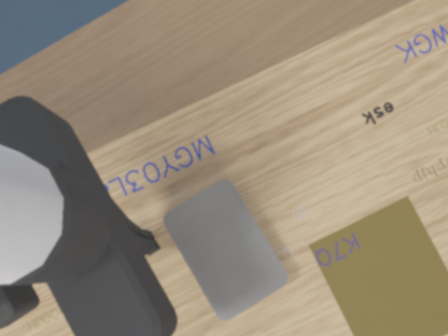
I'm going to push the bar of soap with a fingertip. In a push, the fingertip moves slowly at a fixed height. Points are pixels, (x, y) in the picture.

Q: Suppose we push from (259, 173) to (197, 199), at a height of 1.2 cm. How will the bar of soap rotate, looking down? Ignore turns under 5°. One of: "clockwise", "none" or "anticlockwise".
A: anticlockwise

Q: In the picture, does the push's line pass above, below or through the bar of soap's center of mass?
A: Above it

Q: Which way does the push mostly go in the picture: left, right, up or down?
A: left
